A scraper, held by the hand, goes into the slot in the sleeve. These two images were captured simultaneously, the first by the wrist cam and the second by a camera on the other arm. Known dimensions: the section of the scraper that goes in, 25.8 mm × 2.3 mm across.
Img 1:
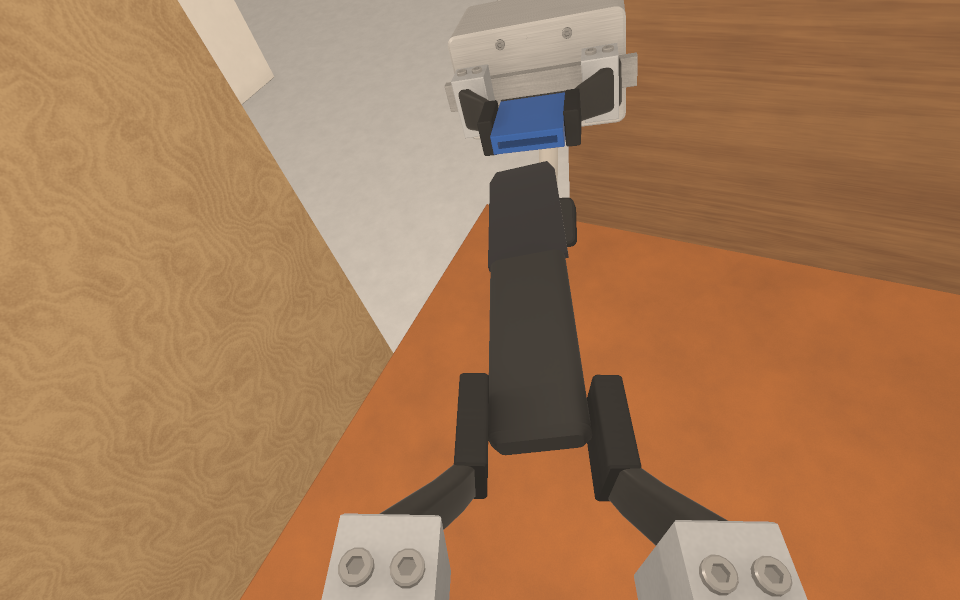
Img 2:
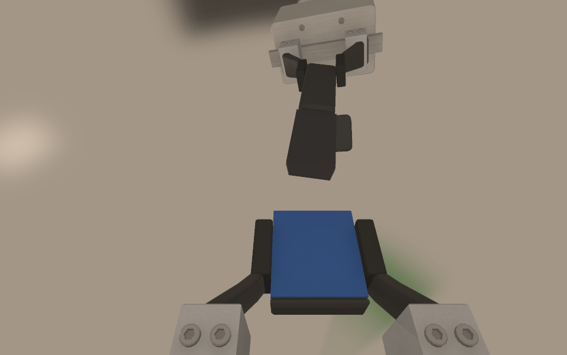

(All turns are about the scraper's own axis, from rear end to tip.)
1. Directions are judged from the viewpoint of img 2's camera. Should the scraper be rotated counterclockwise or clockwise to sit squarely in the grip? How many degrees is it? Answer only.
counterclockwise, 15°
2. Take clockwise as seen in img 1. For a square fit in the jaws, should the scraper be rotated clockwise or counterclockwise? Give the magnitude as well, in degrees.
clockwise, 15°
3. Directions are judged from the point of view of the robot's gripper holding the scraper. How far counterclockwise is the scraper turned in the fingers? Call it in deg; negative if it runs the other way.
15
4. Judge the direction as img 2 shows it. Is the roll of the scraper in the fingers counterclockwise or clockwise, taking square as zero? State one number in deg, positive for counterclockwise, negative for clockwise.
-15
